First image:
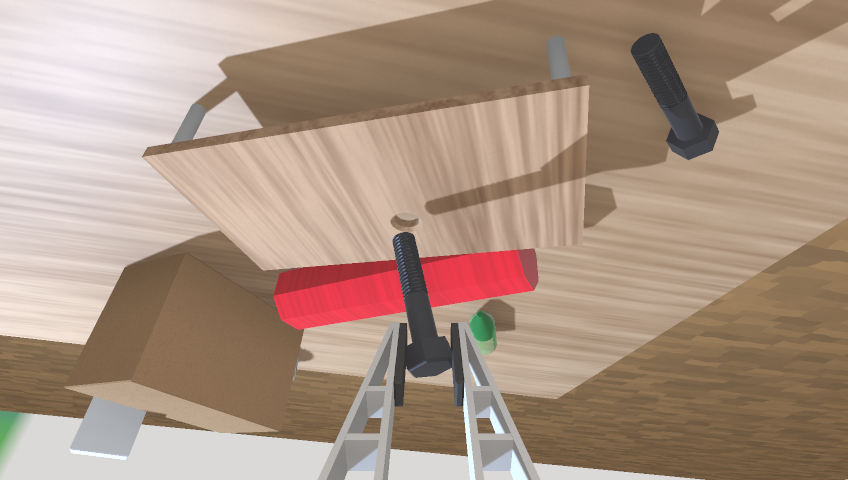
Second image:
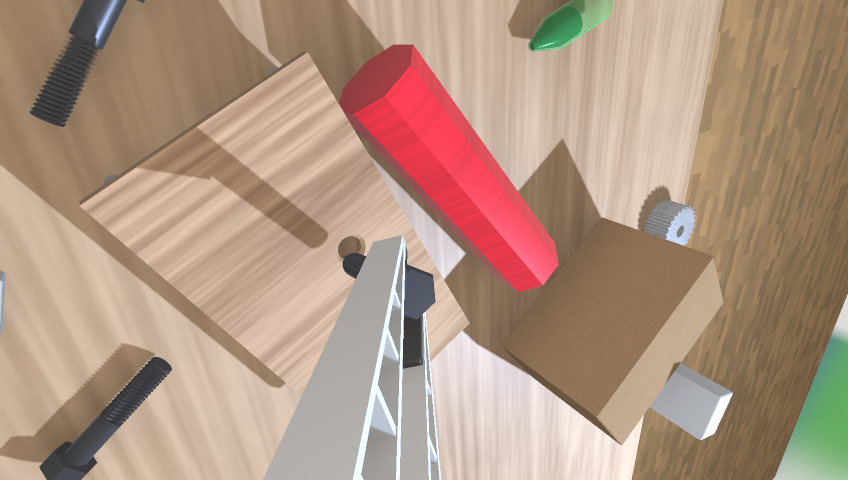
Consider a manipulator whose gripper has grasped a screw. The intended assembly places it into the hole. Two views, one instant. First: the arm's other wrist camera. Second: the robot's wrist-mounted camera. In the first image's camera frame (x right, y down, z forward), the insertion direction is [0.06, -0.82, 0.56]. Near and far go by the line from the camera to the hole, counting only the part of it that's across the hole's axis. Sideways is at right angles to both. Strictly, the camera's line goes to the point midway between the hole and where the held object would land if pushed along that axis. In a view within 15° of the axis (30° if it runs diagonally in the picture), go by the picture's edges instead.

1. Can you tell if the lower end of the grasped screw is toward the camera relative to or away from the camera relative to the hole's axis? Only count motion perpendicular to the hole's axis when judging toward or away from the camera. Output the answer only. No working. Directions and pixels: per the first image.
toward

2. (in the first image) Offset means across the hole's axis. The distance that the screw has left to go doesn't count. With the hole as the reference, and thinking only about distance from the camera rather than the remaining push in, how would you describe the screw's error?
Closer to the camera than the target

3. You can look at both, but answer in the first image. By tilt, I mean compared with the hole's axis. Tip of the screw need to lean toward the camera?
Yes
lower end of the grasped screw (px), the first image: (403, 238)
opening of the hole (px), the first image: (406, 222)
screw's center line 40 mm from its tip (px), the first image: (427, 349)
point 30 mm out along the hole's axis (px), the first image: (398, 298)
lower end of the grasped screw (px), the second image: (353, 263)
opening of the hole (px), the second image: (351, 249)
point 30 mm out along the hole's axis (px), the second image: (393, 283)
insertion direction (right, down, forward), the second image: [-0.56, -0.33, 0.76]
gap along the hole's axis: 9.2 mm
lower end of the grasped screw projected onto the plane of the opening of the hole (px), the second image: (342, 254)
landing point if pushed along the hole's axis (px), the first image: (405, 216)
